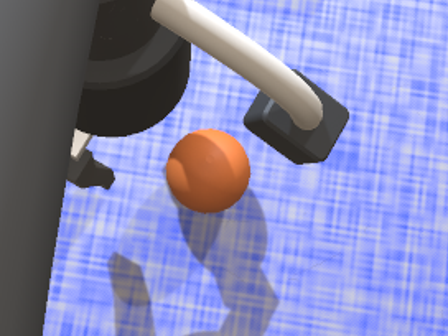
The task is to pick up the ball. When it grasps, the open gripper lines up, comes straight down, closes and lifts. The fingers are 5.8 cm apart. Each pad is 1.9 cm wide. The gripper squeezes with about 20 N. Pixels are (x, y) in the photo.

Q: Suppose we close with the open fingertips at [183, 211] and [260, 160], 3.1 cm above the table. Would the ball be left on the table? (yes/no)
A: no
